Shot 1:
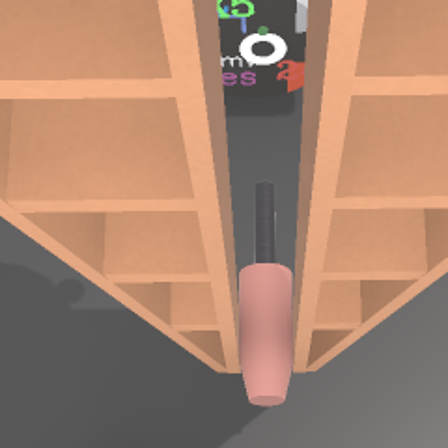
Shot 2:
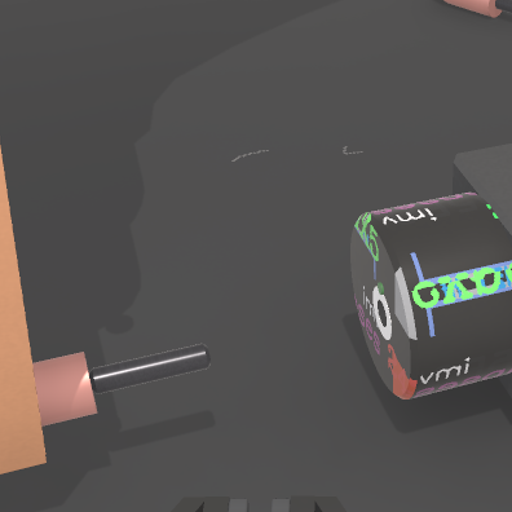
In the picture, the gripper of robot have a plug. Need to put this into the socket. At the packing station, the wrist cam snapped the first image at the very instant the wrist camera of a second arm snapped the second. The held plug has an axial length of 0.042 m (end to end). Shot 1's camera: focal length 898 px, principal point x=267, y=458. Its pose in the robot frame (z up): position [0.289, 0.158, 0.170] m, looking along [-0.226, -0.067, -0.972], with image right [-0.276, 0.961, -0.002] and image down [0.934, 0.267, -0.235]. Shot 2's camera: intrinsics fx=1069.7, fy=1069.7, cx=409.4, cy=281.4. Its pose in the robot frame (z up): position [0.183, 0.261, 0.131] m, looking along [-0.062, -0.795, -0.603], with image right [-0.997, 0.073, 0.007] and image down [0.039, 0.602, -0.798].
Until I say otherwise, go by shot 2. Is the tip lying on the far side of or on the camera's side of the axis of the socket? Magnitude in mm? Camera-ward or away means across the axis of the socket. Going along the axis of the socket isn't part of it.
far side, 0.2 mm
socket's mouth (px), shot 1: x=263, y=48
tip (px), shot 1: x=264, y=184
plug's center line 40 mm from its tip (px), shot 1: x=266, y=391
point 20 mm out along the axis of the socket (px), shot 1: x=264, y=141
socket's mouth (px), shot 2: x=382, y=313
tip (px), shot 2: x=208, y=355
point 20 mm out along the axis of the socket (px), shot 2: x=262, y=340
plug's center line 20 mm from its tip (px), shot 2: x=77, y=385
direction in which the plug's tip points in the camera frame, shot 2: [0.93, -0.21, 0.29]
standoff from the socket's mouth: 28.6 mm
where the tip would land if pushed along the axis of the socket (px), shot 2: x=382, y=314
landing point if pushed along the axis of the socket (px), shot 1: x=263, y=50
